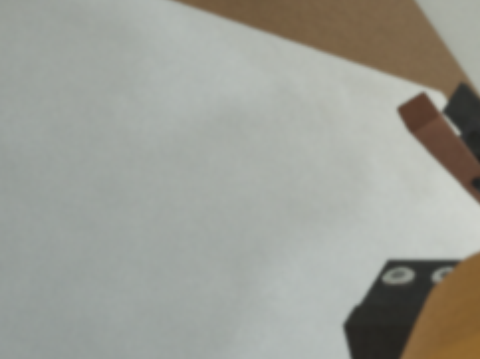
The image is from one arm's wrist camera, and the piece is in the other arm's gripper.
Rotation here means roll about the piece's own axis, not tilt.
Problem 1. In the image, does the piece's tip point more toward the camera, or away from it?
Toward

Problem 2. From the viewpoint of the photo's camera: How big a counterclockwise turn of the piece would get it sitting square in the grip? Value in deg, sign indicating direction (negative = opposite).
9.5
